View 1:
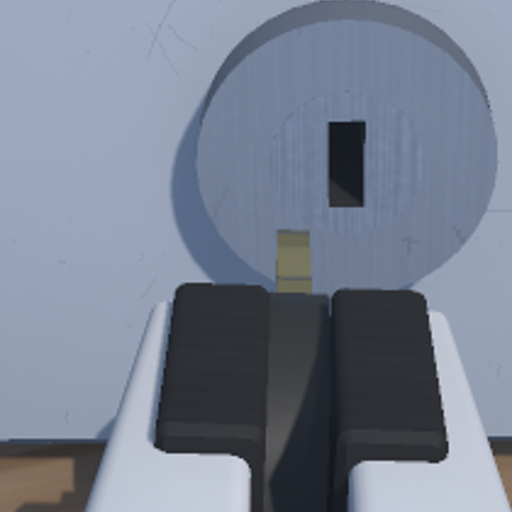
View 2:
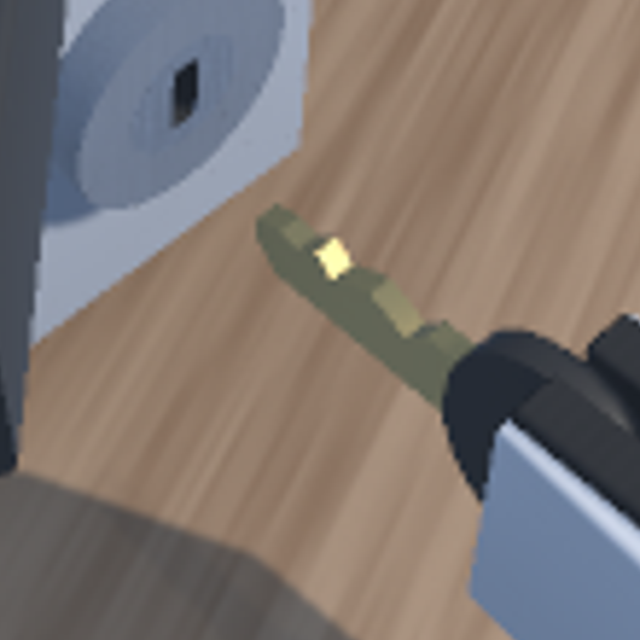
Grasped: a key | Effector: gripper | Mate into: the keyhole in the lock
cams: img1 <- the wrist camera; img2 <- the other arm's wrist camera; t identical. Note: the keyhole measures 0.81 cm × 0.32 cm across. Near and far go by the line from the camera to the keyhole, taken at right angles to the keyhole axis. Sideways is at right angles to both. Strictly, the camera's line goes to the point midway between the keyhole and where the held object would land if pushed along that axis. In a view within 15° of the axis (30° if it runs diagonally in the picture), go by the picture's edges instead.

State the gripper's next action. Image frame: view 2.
Turn the key 3.3° counterclockwise, as seen from its rear end. Shift the key 4 mm up in the image and 2 mm farther from the camera. Then slide it straight in.
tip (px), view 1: x=292, y=242
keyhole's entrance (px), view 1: x=346, y=164
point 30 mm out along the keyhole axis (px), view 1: x=352, y=330
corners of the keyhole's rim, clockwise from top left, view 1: x=327, y=121, x=365, y=120, x=364, y=206, x=328, y=207
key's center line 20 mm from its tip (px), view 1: x=292, y=361
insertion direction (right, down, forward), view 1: [0.04, -0.49, 0.87]
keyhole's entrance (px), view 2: x=184, y=93
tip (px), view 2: x=265, y=219
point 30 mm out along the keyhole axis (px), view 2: x=411, y=289
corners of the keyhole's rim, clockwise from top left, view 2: x=173, y=73, x=198, y=56, x=195, y=112, x=170, y=130
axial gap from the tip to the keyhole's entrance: 16 mm
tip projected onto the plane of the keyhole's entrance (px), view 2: x=149, y=116
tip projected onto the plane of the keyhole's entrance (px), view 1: x=295, y=162

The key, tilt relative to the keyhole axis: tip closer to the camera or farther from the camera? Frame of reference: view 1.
farther

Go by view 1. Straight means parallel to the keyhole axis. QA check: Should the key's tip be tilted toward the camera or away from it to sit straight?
The tip should be tilted 1.9° toward the camera.
